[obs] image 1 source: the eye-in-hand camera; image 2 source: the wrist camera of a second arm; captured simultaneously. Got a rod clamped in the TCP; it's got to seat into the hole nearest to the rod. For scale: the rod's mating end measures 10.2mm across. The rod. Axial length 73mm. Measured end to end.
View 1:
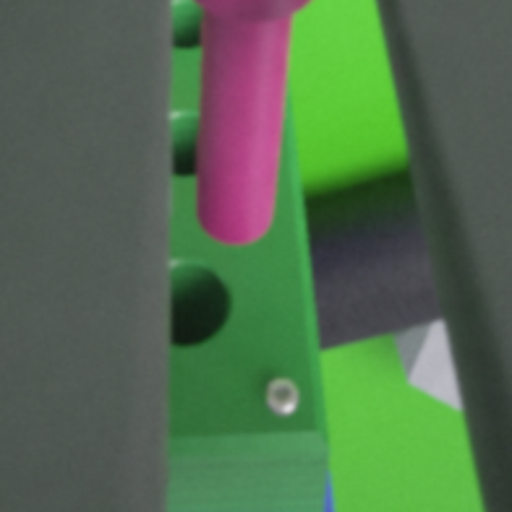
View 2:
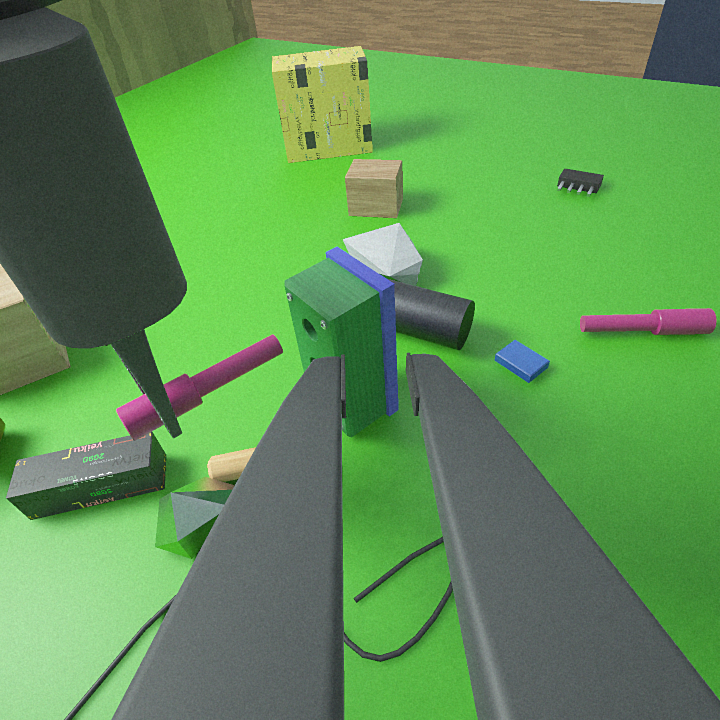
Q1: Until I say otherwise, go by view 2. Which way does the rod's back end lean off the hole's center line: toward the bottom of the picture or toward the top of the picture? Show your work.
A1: Tip at (277, 343)
50 mm back along its center line: (177, 397)
If it were straight, that would be at (179, 400)
The difference has a component of 4.0 px toward the top of the picture
At about 2.34 px/mm, that's 4.0 / 2.34 = 1.7 mm
Its back end leans asin(1.7 / 50) = 2° that way, so its tip points toward the bottom of the picture
=> Up
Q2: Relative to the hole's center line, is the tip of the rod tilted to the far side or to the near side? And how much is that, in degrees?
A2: Near side, 2 degrees
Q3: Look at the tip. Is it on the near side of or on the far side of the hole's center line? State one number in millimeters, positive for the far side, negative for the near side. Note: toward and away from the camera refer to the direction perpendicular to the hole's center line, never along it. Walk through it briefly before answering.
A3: View 2: tip at (277, 343), hole at (309, 330)
View 1: tip at (234, 208), hole at (186, 301)
Let g be the gap along the axis, d the offset away from view 2's camera, and s the offset downward in view 2
s ≈ -2.0 mm
In view 2 it looks 16.3 mm out along the axis: 0.94 g + 0.35 d = 16.3
In view 1 it looks 7.0 mm across the axis (right is positive): 0.75 d - 0.66 s = 7.0
Solving: g = 14.5 mm, d = 7.6 mm
=> 7.6
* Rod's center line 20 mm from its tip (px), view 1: (241, 108)
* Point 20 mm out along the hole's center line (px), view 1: (180, 213)
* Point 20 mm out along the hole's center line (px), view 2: (273, 351)
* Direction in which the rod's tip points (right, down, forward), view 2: [0.80, -0.47, 0.37]
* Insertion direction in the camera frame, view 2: [0.77, -0.50, 0.40]
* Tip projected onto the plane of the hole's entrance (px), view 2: (302, 329)
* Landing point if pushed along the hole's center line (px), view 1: (235, 271)
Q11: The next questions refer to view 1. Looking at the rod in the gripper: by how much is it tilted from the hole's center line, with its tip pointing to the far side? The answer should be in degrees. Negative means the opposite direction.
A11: 0
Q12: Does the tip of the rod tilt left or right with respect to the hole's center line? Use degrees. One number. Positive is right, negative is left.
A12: -3
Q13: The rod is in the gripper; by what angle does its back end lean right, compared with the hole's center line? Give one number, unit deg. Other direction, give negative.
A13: 3
